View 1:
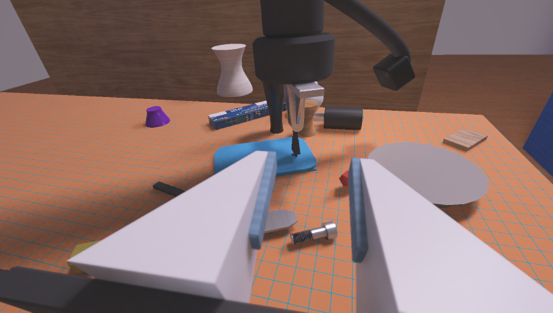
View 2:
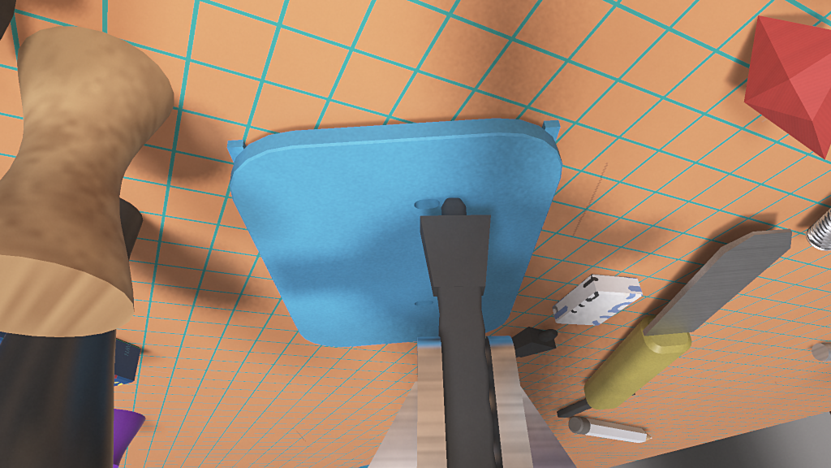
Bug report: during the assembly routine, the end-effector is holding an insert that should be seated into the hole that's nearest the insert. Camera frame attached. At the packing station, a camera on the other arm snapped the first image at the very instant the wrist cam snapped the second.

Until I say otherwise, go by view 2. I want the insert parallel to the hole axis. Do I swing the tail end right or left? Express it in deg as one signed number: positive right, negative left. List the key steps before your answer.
Leading end at [453, 200]
50 mm back along its center line: [468, 447]
If it were straight, that would be at [489, 446]
The difference has a component of 20.6 px left
At about 6.05 px/mm, that's 20.6 / 6.05 = 3.4 mm
Its tail end leans asin(3.4 / 50) = 4° that way, so its leading end points right
Final answer: 4

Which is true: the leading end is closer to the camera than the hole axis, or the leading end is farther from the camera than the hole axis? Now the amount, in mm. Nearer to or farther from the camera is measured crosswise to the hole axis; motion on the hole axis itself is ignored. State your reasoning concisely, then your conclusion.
View 2: leading end at [453, 200], hole at [426, 204]
View 1: leading end at [296, 156], hole at [293, 154]
Let g be the gap along the axis, d the offset away from view 2's camera, and s the offset to the right in view 2
s ≈ 5.7 mm
In view 2 it looks -0.1 mm out along the axis: 0.82 g + 0.57 d - 0.02 s = -0.1
In view 1 it looks 3.0 mm across the axis (right is positive): -0.94 d + 0.35 s = 3.0
Solving: g = 0.8 mm, d = -1.1 mm
Final answer: 1.1 mm closer

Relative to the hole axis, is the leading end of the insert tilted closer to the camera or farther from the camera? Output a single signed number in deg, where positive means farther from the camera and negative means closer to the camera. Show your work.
Leading end at [453, 200]
50 mm back along its center line: [468, 447]
If it were straight, that would be at [489, 446]
The difference has a component of 0.5 px closer to the camera
At about 1.08 px/mm, that's 0.5 / 1.08 = 0.5 mm
Its tail end leans asin(0.5 / 50) = 1° that way, so its leading end points farther from the camera
Final answer: 1
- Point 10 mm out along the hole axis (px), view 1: [292, 146]
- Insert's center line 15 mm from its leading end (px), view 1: [295, 143]
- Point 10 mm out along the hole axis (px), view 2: [431, 243]
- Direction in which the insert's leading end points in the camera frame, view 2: [-0.01, -0.85, 0.53]
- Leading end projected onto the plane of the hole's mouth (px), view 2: [452, 197]
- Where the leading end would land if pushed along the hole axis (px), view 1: [296, 157]
